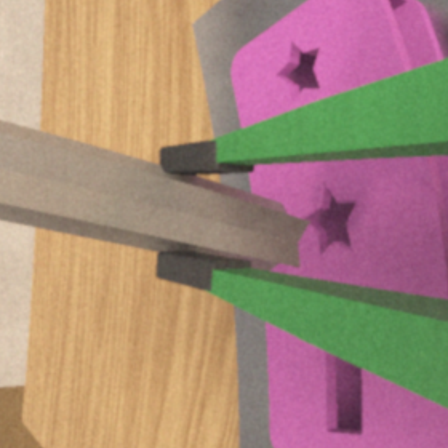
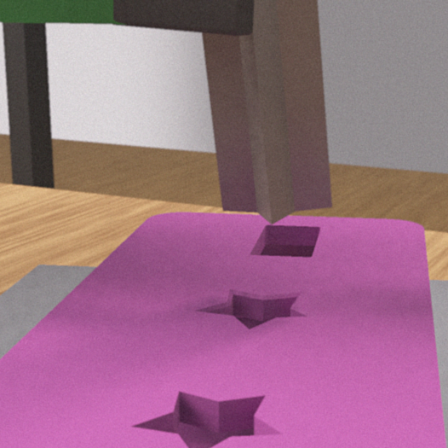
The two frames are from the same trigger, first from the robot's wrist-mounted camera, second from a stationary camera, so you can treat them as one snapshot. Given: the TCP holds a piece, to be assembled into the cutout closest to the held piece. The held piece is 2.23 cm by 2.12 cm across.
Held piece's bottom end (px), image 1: x=282, y=239
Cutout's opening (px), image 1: x=329, y=221
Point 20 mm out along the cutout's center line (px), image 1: x=290, y=220
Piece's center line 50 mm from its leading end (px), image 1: x=155, y=207
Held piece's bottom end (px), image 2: x=279, y=202
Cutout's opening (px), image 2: x=258, y=306
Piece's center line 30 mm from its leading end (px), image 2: x=265, y=57
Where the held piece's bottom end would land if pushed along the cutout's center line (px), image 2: x=278, y=299
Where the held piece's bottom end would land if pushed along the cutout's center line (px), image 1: x=324, y=239
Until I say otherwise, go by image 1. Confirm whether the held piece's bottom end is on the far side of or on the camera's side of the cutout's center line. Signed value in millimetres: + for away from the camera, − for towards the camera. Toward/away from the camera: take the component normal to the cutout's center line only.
+2.3
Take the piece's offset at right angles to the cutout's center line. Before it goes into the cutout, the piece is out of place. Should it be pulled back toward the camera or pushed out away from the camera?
Pulled back
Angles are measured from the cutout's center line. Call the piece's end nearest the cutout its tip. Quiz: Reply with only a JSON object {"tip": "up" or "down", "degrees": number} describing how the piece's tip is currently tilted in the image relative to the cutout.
{"tip": "down", "degrees": 9.5}
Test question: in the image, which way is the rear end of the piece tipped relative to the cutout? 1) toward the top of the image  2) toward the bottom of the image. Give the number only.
1
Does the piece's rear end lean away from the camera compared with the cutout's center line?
No
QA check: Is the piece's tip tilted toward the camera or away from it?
The tip is tilted 2.5° away from the camera.
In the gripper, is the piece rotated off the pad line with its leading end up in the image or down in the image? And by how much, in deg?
Down, 10.2°
